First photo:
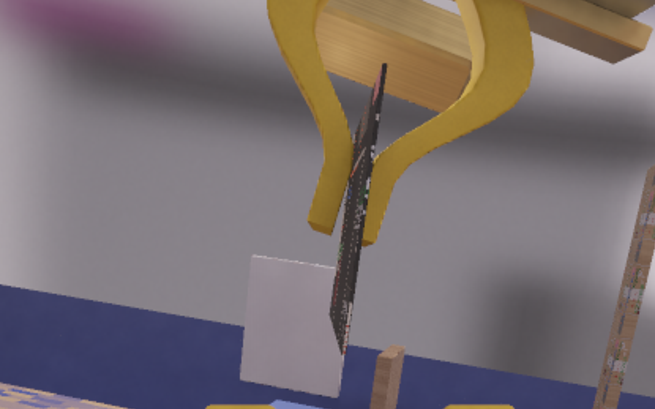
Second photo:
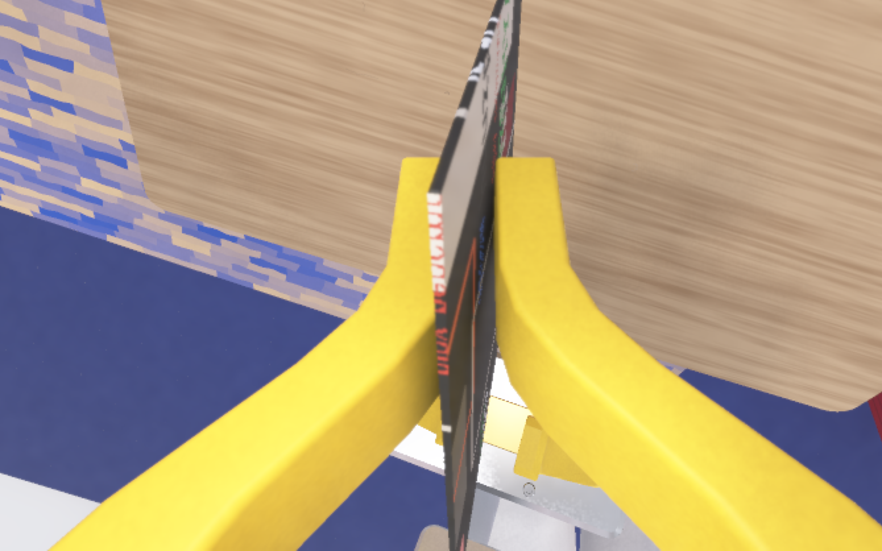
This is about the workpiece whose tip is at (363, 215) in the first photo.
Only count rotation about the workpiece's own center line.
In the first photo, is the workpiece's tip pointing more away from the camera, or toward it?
Toward
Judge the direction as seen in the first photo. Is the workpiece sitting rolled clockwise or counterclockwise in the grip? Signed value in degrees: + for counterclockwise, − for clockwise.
10
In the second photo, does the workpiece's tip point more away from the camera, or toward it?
Away
